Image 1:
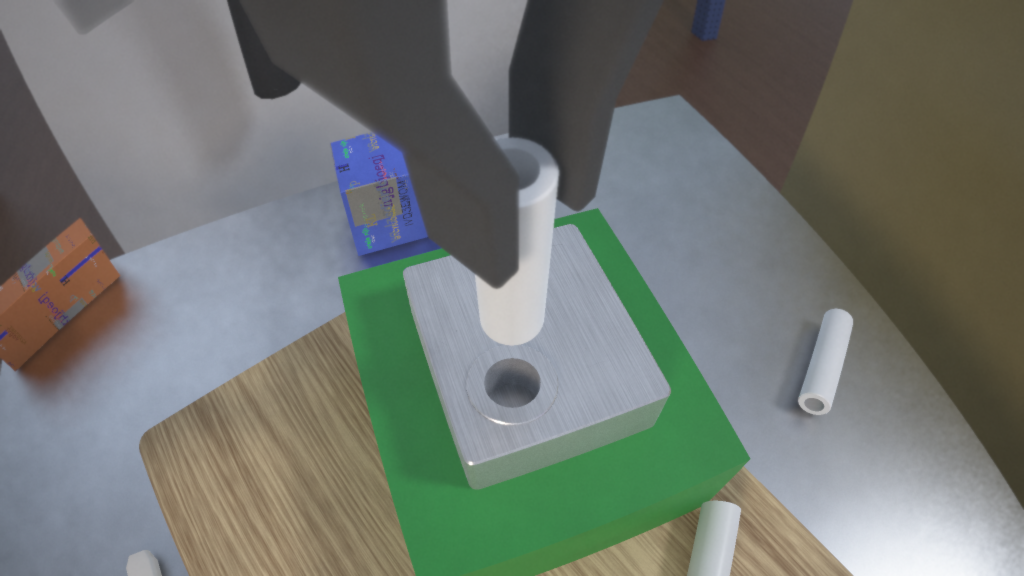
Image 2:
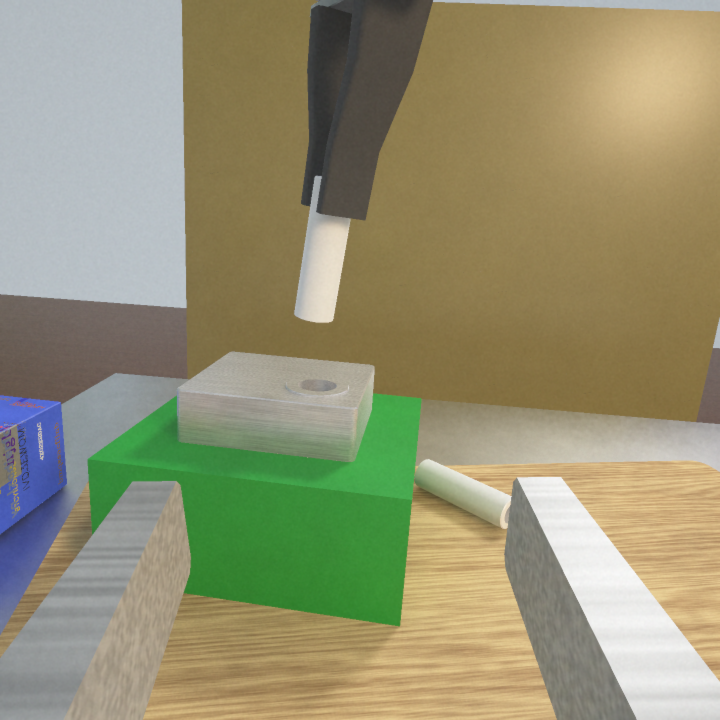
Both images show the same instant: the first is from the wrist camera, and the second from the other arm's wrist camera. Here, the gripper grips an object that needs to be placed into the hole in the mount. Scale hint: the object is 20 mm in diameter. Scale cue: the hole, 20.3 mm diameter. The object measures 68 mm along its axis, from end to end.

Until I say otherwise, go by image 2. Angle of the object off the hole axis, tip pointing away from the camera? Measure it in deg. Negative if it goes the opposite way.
5
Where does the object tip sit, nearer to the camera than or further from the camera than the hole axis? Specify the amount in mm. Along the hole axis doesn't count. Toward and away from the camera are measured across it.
further, 1.7 mm
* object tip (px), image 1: (512, 315)
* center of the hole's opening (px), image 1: (512, 382)
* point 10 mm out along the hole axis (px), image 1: (512, 368)
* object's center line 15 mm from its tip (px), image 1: (511, 292)
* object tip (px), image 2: (313, 316)
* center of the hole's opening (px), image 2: (317, 385)
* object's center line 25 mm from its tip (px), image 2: (321, 268)
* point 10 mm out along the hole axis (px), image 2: (318, 366)
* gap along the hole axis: 36.0 mm
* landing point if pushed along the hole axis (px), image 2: (310, 383)
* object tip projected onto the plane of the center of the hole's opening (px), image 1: (511, 373)
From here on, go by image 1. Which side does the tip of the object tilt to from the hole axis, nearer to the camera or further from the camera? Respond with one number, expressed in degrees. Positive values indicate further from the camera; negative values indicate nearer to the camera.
8
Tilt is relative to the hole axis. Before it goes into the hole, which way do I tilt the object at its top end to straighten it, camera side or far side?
Far side
